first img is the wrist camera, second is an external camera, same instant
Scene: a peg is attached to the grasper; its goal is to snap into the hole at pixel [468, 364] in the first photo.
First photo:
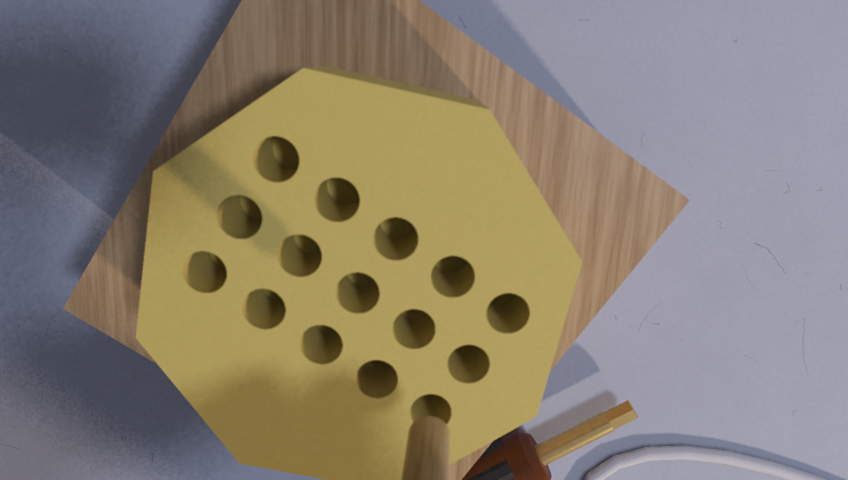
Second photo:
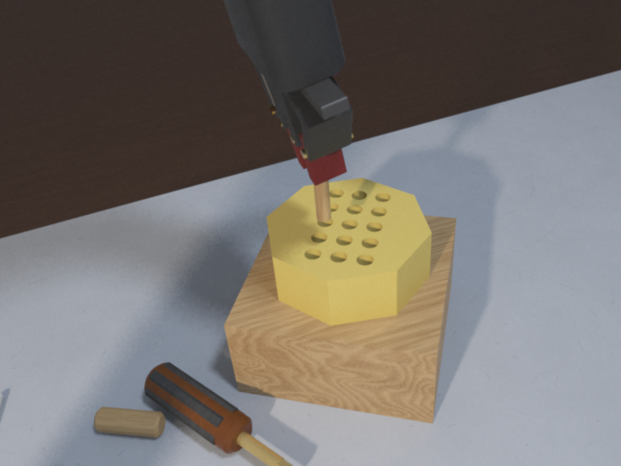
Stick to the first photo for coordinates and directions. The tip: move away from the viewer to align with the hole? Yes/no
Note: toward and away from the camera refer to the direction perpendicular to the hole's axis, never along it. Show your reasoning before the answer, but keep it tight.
The first photo: tip at (429, 433), hole at (468, 364)
The second photo: tip at (324, 218), hole at (338, 256)
Let g be the gap along the axis, d the offset away from the first photo's camera, and s the offset to the right in the first photo
s ≈ -9.1 mm
In the first photo it looks 12.3 mm out along the axis: 0.44 g + 0.9 d + 0.06 s = 12.3
In the second photo it looks 21.4 mm out along the axis: 0.76 g - 0.26 d - 0.6 s = 21.4
Solving: g = 22.2 mm, d = 3.4 mm
Answer: No
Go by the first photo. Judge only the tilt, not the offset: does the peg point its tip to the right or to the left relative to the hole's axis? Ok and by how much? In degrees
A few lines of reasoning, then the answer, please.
Tip at (429, 433)
10 mm back along its center line: (426, 463)
If it were straight, that would be at (429, 463)
The difference has a component of 2.6 px to the left
At about 5.54 px/mm, that's 2.6 / 5.54 = 0.5 mm
Its rear end leans asin(0.5 / 10) = 3° that way, so its tip points to the right
Answer: Right, 3°
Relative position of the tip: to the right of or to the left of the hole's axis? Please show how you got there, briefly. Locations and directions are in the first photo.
Tip at (429, 433), hole at (468, 364)
Gap along the axis ≈ 22.3 mm
Pushed straight in, it lands at (429, 379)
Its miss has a component of 40.0 px to the left
Scale that way ≈ 4.41 px/mm
Offset = 40.0 / 4.41 = 9.1 mm
Answer: Left
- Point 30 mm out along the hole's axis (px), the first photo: (477, 437)
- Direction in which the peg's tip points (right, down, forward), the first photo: [0.05, -0.26, 0.96]
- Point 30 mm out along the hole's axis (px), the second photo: (336, 214)
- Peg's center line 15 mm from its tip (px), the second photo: (322, 195)
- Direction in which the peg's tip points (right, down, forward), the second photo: [0.08, 0.81, 0.58]
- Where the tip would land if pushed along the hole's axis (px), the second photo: (326, 249)
